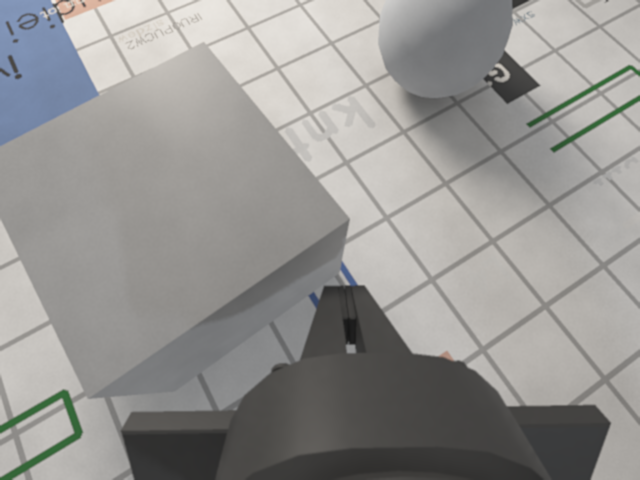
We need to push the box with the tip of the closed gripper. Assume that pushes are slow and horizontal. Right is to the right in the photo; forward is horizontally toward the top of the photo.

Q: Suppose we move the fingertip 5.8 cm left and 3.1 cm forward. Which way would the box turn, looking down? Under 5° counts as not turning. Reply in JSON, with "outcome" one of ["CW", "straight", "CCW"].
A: {"outcome": "straight"}

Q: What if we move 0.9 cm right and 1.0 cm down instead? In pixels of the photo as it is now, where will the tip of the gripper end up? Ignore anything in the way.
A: [364, 302]
